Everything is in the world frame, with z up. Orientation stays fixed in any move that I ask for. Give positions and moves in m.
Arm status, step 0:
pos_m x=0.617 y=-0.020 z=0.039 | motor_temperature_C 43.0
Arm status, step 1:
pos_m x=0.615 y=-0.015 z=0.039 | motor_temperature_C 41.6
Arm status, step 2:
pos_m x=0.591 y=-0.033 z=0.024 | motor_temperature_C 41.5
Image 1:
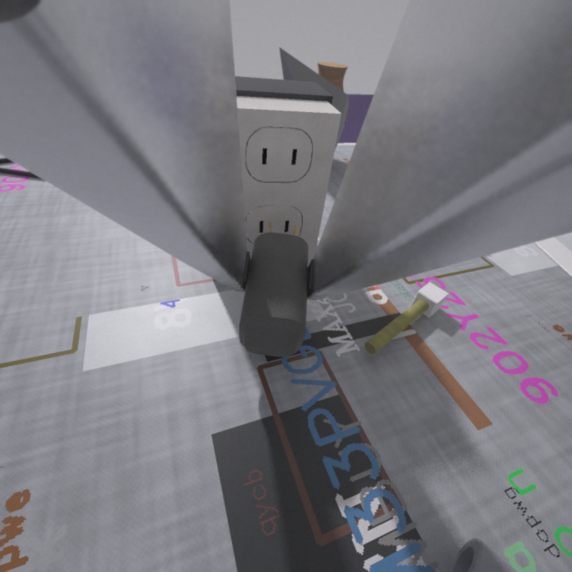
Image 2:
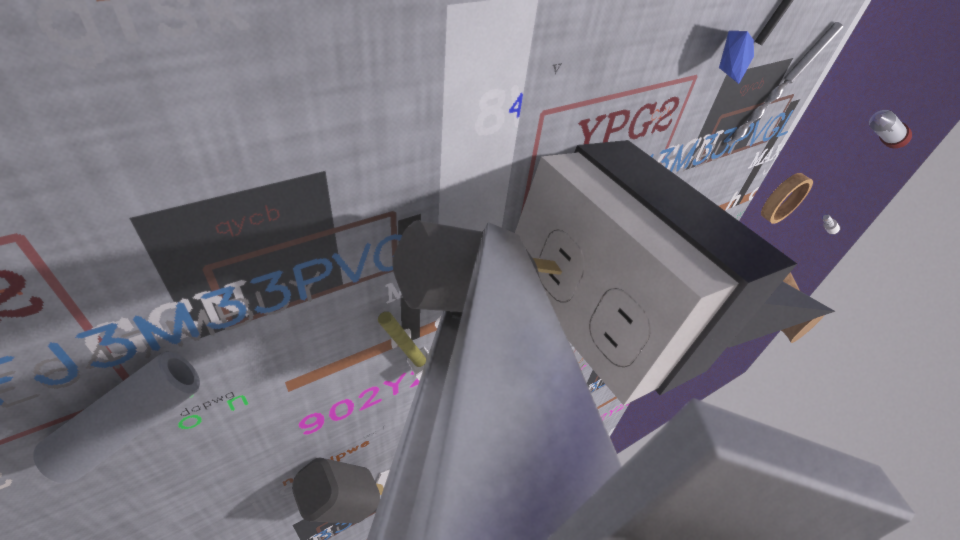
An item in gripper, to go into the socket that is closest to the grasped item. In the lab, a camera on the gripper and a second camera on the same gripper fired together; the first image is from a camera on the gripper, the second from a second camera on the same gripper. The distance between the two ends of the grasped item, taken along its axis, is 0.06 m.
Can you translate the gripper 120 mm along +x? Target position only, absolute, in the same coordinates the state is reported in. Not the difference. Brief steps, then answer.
Now at x=0.591 y=-0.033 z=0.024
Move by x=0.120 y=0.000 z=0.000
x: 0.591 + 0.120 = 0.711
y: -0.033 + 0.000 = -0.033
z: 0.024 + 0.000 = 0.024
=> x=0.711 y=-0.033 z=0.024

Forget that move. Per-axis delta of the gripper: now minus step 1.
x=-0.024 y=-0.018 z=-0.015

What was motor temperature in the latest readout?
41.5 C
